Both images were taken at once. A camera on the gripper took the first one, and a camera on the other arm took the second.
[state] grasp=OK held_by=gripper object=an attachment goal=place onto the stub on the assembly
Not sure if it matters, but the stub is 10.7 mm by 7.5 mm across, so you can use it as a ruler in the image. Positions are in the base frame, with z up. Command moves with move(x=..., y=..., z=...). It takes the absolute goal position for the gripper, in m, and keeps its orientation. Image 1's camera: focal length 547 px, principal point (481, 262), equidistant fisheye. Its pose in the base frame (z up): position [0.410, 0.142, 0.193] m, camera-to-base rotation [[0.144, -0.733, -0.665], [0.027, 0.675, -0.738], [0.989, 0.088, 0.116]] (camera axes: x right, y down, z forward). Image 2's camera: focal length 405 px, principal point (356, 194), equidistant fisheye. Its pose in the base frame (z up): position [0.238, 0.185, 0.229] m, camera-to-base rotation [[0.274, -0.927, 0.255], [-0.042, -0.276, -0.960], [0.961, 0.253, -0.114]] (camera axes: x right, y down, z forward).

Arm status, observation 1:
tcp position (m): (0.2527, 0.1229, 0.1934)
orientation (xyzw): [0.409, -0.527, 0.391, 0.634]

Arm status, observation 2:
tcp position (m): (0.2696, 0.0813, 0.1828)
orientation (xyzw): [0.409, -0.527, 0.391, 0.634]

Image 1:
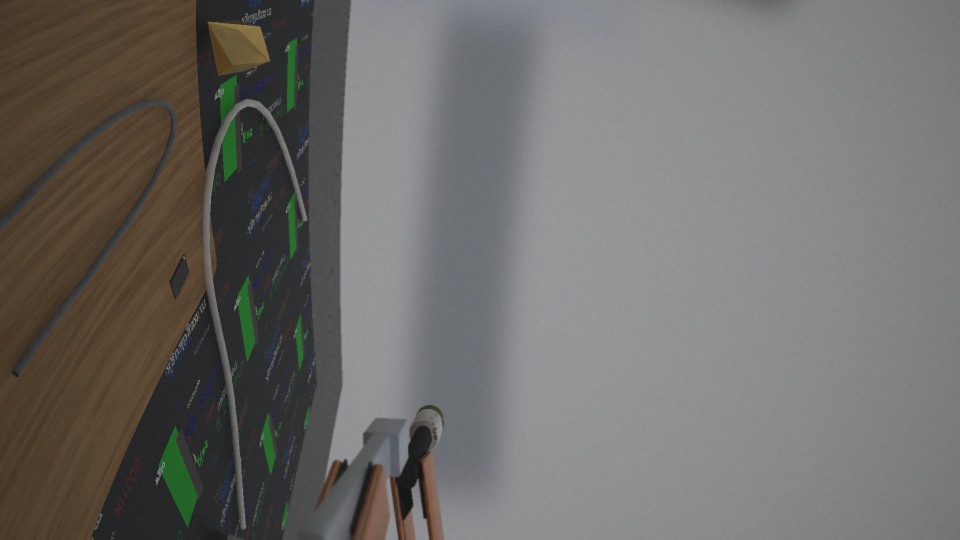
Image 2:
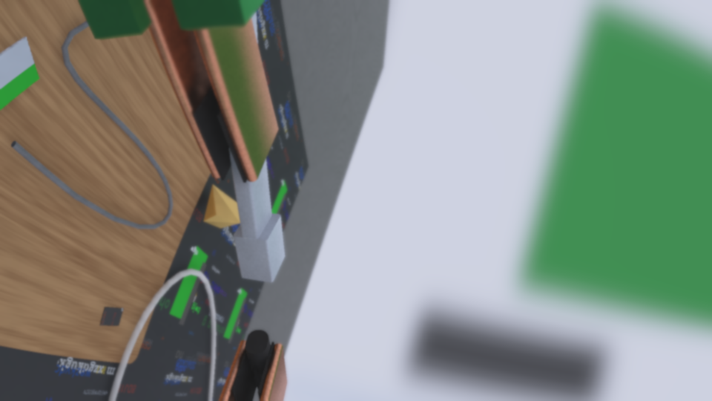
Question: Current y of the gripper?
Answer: 0.0813
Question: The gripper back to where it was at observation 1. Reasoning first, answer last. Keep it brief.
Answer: Now at (0.2696, 0.0813, 0.1828)
Move by (-0.0169, 0.0416, 0.0106)
x: 0.2696 - 0.0169 = 0.2527
y: 0.0813 + 0.0416 = 0.1229
z: 0.1828 + 0.0106 = 0.1934
So: move(x=0.2527, y=0.1229, z=0.1934)
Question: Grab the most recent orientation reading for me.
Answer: [0.409, -0.527, 0.391, 0.634]
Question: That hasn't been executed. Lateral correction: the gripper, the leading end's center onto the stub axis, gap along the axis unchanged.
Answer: move(x=0.2552, y=0.0954, z=0.1866)
